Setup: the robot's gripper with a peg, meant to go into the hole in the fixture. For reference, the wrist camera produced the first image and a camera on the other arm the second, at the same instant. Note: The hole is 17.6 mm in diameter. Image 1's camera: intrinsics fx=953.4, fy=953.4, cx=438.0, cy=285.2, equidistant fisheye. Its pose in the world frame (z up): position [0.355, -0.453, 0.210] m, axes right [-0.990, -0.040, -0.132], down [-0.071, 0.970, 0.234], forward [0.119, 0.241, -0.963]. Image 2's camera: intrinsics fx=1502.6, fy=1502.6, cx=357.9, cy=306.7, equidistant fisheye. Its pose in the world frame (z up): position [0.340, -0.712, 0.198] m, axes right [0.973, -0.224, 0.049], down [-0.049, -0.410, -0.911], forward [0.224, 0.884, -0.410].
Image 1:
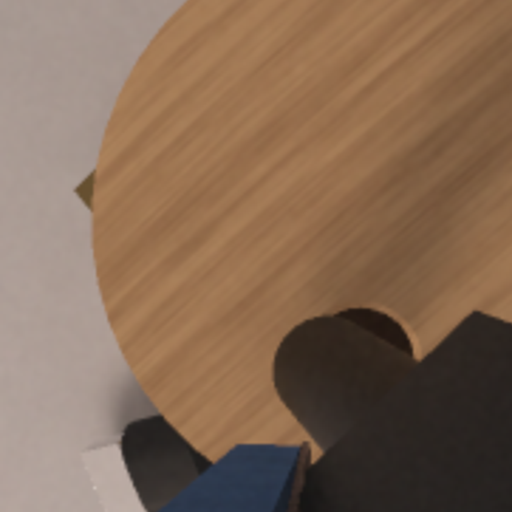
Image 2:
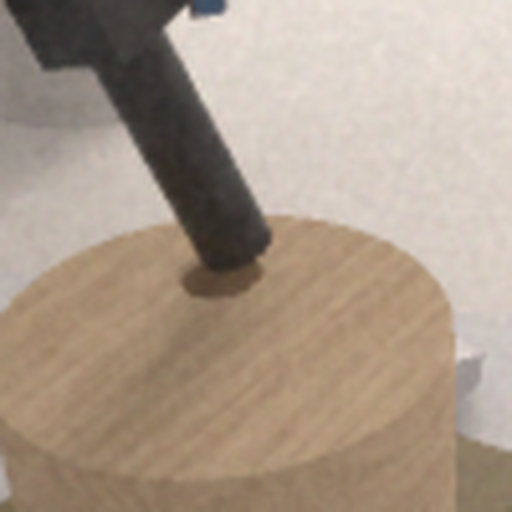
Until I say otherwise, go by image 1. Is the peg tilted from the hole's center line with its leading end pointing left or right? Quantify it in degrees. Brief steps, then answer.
Leading end at (326, 369)
50 mm back along its center line: (430, 458)
If it were straight, that would be at (273, 466)
The difference has a component of 155.0 px right
At about 9.15 px/mm, that's 155.0 / 9.15 = 16.9 mm
Its back end leans asin(16.9 / 50) = 20° that way, so its leading end points left
Final answer: 20° left
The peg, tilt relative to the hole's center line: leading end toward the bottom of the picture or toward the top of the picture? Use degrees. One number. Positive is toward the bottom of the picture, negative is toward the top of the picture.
0
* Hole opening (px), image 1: (360, 361)
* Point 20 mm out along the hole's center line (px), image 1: (349, 389)
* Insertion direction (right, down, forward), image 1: [0.00, -0.12, 0.99]
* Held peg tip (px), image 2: (237, 248)
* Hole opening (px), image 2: (218, 274)
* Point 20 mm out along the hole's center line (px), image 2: (209, 197)
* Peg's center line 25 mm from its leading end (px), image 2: (190, 161)
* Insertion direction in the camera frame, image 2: [0.05, 0.84, 0.54]
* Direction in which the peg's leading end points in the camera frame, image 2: [0.37, 0.73, 0.58]
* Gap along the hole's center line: 6.0 mm
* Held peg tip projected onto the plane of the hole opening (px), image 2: (240, 270)
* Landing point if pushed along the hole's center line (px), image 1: (330, 362)
